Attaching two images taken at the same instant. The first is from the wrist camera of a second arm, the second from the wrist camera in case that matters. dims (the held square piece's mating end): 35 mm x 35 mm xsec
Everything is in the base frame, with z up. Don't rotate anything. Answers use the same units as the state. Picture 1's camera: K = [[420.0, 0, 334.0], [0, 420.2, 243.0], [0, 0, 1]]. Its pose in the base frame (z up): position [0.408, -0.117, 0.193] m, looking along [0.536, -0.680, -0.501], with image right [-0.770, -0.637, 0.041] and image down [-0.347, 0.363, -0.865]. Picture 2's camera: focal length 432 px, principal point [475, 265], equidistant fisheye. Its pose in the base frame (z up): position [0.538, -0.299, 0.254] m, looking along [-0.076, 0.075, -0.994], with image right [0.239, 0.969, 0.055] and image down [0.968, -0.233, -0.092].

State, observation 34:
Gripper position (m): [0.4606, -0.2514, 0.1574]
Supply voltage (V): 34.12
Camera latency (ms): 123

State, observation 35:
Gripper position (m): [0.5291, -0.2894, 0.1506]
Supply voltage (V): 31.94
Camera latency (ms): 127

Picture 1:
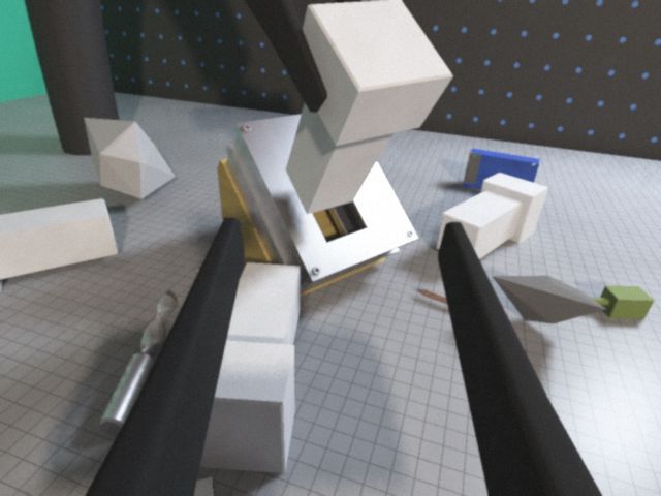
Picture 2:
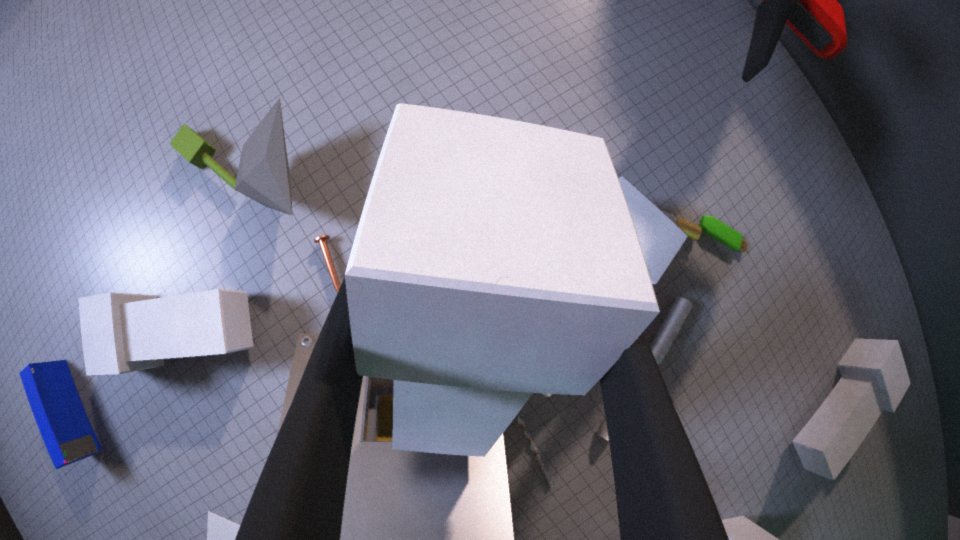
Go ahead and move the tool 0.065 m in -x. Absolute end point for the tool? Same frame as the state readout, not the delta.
[0.4641, -0.2894, 0.1506]
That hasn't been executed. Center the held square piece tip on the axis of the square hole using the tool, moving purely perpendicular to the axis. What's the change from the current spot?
[-0.0140, -0.0138, -0.0095]
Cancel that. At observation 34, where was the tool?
[0.4606, -0.2514, 0.1574]
